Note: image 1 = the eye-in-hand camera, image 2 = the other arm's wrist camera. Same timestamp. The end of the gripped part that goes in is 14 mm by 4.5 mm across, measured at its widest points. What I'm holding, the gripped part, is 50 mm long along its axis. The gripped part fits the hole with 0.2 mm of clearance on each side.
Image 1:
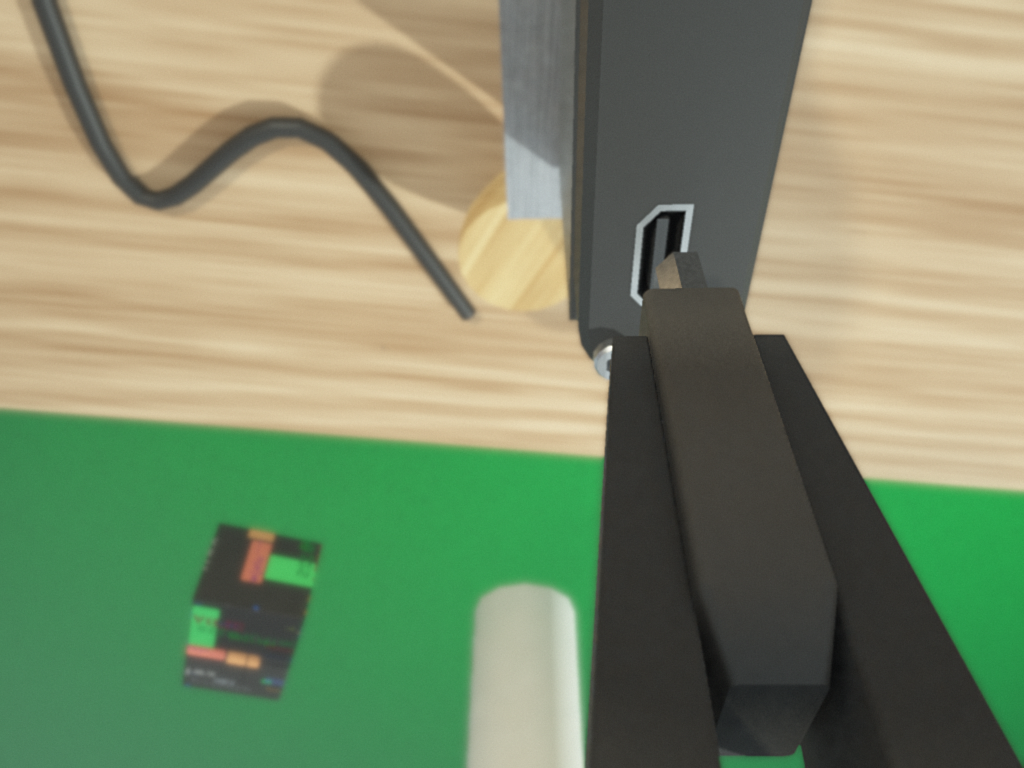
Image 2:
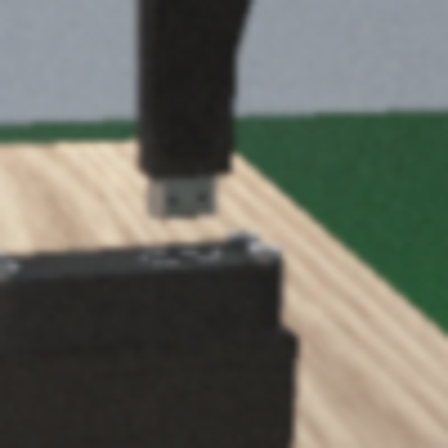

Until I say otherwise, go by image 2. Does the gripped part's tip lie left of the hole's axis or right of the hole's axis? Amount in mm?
0.1 mm left
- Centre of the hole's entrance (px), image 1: [659, 261]
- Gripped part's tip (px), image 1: [670, 300]
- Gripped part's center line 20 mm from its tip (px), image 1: [697, 421]
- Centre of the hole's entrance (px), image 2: [181, 256]
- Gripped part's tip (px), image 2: [182, 216]
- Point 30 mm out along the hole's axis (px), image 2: [186, 111]
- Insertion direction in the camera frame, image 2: [0.03, 0.96, 0.29]
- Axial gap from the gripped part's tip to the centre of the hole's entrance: 8.3 mm
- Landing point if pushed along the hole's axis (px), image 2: [181, 256]
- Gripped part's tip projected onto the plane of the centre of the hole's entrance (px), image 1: [661, 260]
